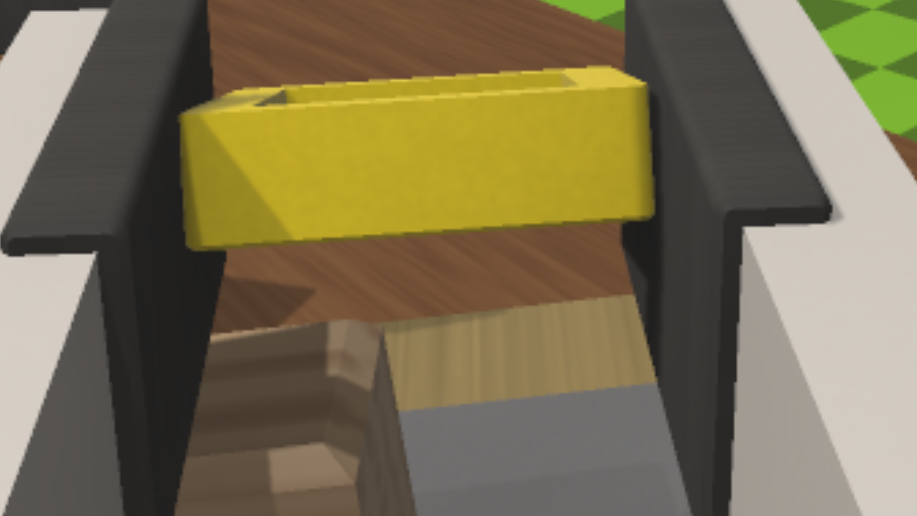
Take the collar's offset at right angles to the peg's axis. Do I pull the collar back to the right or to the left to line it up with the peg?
left
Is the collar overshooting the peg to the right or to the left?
right
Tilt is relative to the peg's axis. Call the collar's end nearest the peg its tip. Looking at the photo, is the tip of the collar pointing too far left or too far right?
It's pointing too far left.
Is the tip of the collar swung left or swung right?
It's swung left.
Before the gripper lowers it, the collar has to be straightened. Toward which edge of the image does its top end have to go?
Left
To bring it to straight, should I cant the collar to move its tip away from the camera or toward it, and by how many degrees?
Tip away from the camera, 18°
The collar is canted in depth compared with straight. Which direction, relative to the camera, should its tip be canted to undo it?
Away from the camera
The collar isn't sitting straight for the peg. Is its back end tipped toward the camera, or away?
Away
